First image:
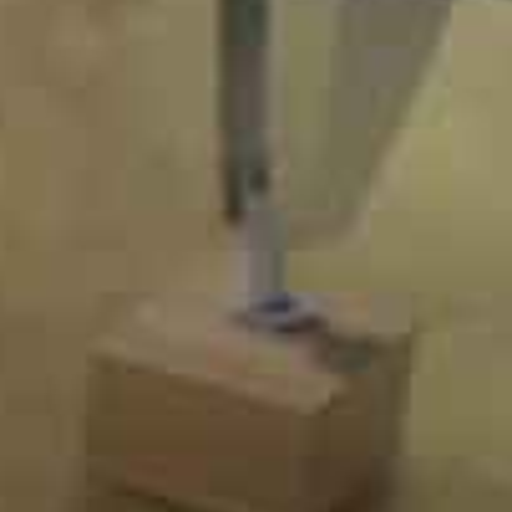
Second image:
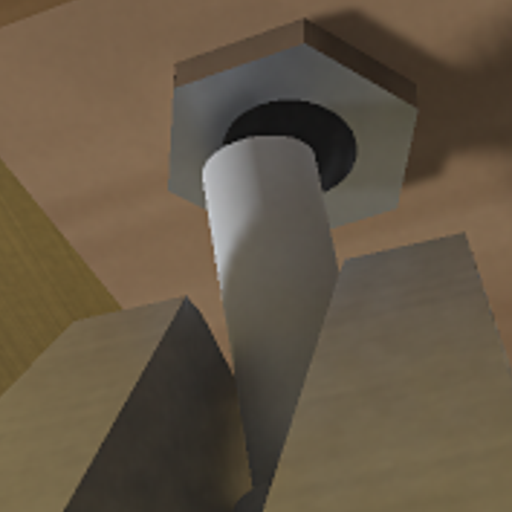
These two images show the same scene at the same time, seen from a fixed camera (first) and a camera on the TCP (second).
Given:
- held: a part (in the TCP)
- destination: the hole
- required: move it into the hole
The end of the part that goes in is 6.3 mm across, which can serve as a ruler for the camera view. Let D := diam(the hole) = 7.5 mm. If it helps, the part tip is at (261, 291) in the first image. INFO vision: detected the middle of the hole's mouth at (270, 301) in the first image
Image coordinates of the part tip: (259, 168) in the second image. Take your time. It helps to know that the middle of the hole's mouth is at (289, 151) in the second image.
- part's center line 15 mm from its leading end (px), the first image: (265, 213)
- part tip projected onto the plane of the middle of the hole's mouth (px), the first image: (260, 297)

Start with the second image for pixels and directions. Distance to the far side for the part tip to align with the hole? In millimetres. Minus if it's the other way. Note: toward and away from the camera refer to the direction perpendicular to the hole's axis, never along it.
-0.4

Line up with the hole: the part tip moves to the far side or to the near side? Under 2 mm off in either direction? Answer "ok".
ok
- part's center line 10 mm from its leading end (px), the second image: (288, 328)

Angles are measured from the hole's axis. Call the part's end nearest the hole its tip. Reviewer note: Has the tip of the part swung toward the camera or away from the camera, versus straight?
The tip has swung 13° toward the camera.

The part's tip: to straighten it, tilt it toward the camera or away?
Away, by 13°.

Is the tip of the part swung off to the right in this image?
No.

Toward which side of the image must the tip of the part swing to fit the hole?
Right

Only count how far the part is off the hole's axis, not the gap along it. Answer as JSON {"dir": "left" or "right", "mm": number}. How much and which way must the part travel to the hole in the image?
{"dir": "right", "mm": 1.7}

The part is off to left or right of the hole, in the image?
Left
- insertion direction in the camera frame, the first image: [-0.02, 0.94, 0.33]
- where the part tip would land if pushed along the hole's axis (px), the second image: (259, 156)
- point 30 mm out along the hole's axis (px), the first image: (290, 115)

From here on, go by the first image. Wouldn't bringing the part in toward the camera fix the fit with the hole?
Yes

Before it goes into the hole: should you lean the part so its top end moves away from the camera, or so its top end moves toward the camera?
away
